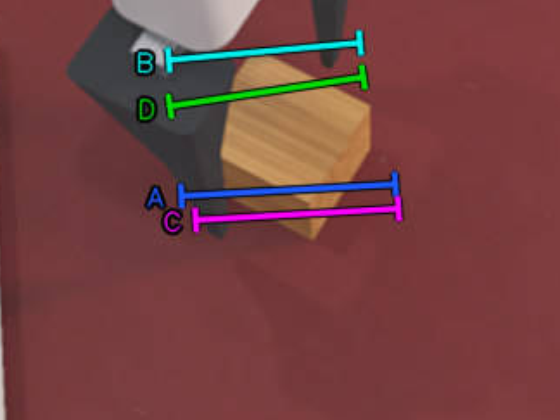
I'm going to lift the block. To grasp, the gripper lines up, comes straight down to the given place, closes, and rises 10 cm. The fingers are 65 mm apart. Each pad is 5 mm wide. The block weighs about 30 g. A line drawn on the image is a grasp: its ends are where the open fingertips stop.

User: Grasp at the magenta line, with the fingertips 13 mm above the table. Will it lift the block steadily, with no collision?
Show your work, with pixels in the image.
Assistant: Open fingertips: (195, 220) and (398, 208)
Way in: clear.
The fingers overlap it by 17 mm from their tips.
They meet a corner or a slope.
That's too steep for friction to hold.
Answer: No
